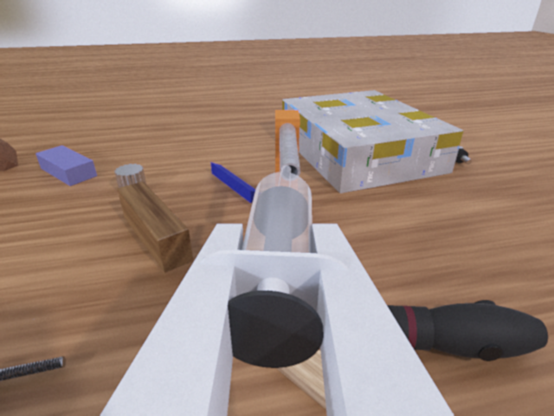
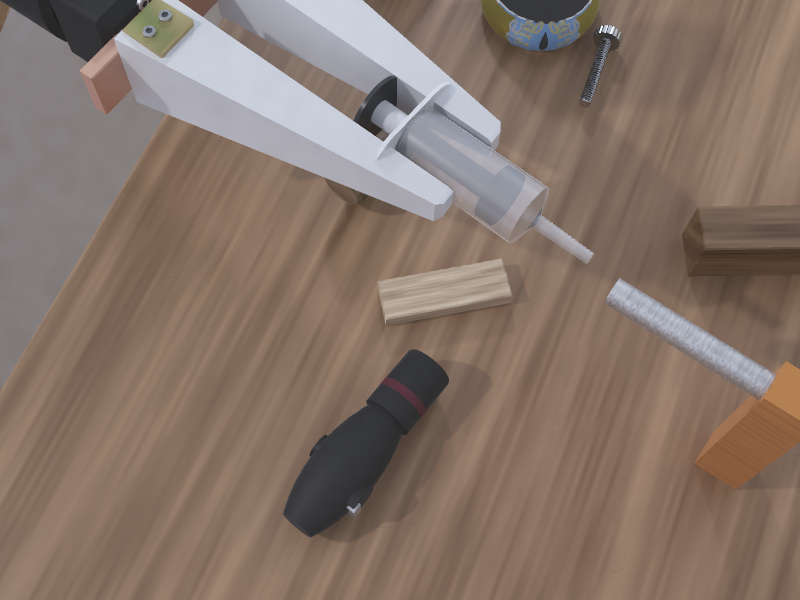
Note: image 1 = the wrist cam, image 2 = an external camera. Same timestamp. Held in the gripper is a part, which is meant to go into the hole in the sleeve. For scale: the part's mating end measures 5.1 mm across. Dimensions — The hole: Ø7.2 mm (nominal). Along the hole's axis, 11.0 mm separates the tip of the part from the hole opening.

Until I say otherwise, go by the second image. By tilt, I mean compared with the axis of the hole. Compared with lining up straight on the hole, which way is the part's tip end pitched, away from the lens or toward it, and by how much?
Toward the lens, 2°
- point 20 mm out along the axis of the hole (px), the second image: [559, 258]
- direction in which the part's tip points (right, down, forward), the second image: [0.78, 0.58, -0.24]
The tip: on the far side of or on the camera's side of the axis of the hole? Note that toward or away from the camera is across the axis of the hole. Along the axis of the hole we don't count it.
camera's side
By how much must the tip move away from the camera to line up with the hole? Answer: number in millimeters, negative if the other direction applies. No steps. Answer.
4.9
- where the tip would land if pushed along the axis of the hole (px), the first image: [285, 159]
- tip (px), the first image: [286, 169]
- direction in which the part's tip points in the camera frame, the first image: [0.07, -0.53, 0.84]
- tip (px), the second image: [590, 258]
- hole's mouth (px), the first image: [290, 172]
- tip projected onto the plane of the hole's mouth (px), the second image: [619, 276]
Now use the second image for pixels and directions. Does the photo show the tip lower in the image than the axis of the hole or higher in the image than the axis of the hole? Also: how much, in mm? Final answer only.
higher, 5.1 mm
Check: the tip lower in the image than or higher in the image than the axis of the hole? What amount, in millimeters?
higher, 5.1 mm
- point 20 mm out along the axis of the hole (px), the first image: [291, 192]
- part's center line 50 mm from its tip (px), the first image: [278, 236]
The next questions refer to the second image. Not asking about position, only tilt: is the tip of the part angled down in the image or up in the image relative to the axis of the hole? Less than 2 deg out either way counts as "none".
down
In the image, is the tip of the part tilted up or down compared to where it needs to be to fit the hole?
down
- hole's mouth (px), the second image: [611, 290]
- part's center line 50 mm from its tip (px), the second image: [466, 172]
